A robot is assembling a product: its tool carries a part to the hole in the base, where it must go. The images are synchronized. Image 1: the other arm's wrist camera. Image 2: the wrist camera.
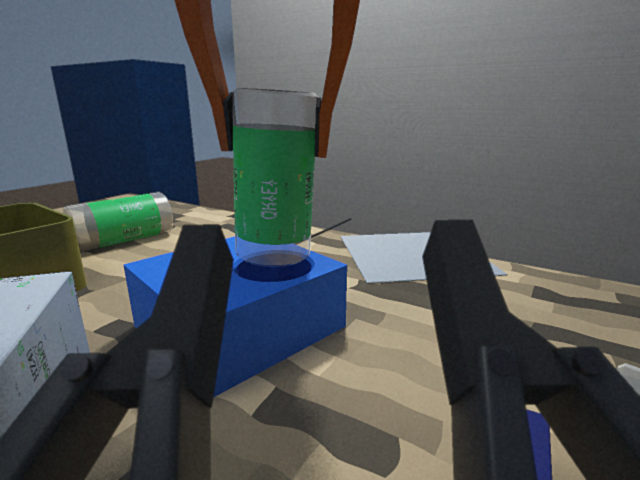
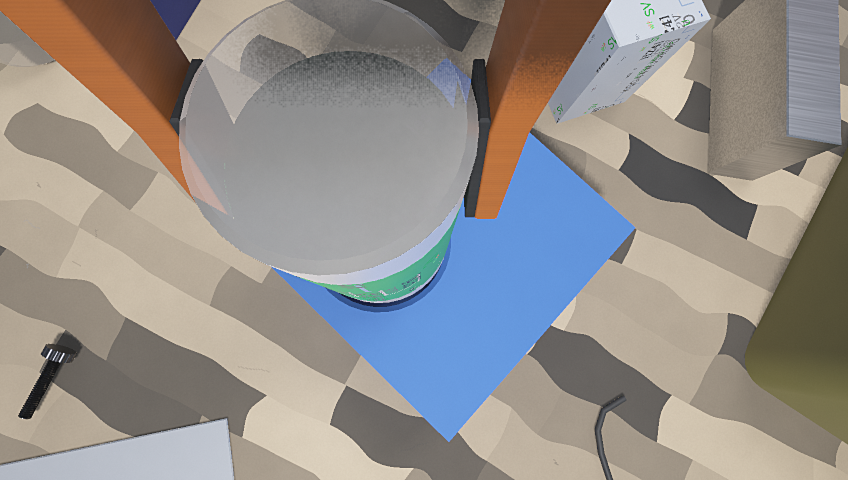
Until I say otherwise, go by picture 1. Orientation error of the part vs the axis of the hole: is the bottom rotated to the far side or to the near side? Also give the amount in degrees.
far side, 1 degree
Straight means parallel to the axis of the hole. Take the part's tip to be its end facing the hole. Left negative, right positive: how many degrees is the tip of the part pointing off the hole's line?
-3°
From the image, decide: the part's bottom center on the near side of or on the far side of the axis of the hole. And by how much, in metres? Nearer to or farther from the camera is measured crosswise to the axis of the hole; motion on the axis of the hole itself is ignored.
near side, 0.0002 m
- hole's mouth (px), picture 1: [274, 264]
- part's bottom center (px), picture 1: [272, 253]
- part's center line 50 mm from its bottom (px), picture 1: [274, 177]
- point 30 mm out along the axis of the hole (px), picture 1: [272, 221]
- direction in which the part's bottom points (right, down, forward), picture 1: [-0.06, 0.94, 0.34]
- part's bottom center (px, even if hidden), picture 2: [380, 235]
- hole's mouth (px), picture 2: [380, 240]
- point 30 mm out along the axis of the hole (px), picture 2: [377, 224]
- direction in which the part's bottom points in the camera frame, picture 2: [0.00, 0.18, 0.98]
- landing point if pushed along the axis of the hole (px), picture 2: [381, 239]
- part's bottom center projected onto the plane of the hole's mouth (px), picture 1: [273, 264]
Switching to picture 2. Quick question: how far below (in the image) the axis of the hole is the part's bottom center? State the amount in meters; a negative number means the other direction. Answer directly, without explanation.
-0.0002
